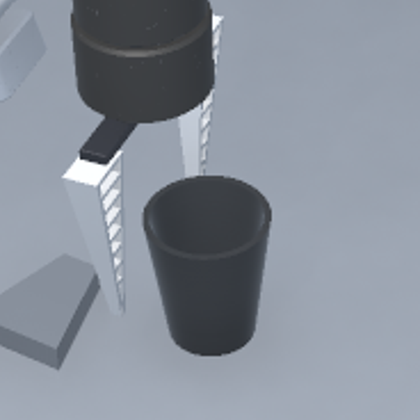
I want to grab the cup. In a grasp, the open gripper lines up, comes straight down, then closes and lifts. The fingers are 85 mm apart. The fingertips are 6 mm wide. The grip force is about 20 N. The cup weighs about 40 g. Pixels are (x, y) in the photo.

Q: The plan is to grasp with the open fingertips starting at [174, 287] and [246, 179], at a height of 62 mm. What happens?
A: It's held firmly, and lifts cleanly.
